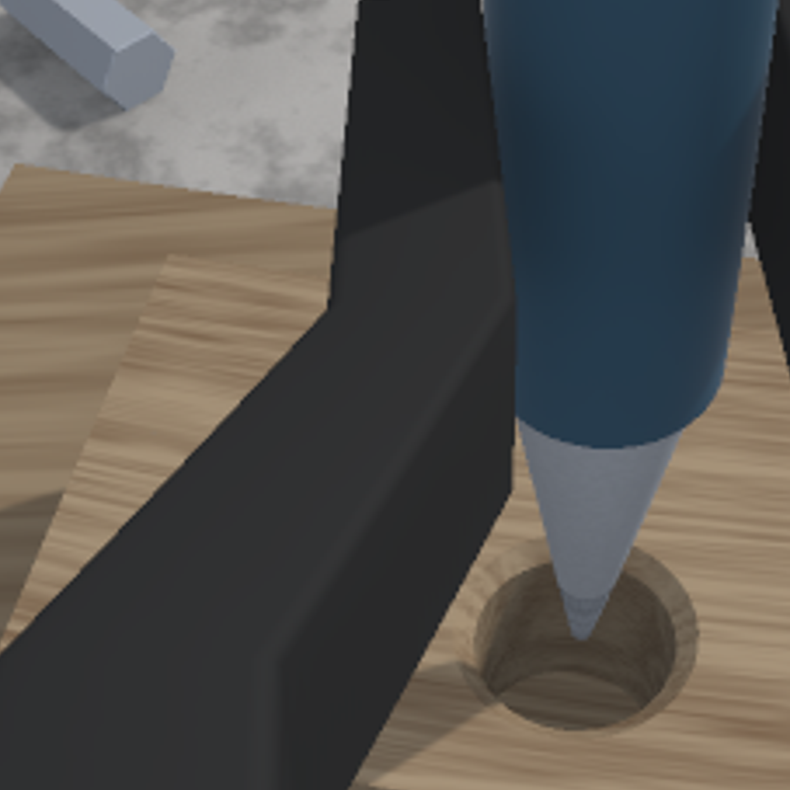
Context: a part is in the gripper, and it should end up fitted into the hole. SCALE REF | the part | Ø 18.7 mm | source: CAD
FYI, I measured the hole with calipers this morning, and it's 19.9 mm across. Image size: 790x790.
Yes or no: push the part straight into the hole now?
Yes. It's lined up and straight, so push it straight in.

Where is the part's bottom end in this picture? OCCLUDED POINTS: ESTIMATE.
(581, 631)

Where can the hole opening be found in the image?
(576, 632)

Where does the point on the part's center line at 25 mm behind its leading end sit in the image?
(594, 484)

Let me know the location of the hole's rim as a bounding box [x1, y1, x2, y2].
[473, 549, 678, 721]

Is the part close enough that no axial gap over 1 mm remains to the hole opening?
yes

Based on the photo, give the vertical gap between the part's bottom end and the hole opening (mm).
0.2 mm

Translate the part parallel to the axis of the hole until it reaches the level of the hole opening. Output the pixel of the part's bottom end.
(581, 632)

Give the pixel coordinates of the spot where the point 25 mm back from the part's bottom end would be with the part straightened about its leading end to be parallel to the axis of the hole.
(595, 484)

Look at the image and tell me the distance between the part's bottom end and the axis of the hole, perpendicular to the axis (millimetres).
0.5 mm
